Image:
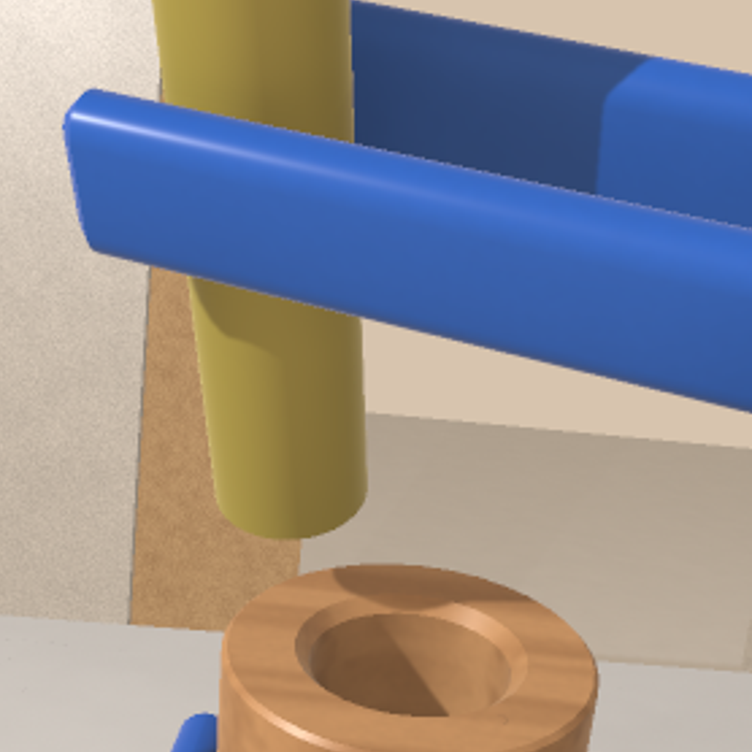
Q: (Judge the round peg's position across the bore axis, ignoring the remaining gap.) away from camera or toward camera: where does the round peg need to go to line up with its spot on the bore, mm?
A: toward camera, 8.9 mm

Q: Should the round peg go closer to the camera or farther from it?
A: Closer

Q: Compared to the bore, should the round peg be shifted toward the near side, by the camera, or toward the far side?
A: Toward the near side, 8.9 mm.

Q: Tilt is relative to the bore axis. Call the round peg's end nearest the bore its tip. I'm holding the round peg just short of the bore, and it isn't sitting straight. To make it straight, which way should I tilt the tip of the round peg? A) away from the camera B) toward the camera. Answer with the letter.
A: B

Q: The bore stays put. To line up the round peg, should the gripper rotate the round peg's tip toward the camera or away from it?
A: Rotate the tip 16° toward the camera.

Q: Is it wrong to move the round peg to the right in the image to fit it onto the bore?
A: No

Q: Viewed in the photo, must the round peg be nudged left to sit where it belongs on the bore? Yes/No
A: No

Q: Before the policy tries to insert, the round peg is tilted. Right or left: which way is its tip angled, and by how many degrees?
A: Right, 6 degrees

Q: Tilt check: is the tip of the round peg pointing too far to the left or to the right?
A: right

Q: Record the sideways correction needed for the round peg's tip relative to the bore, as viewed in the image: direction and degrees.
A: Left, 6°
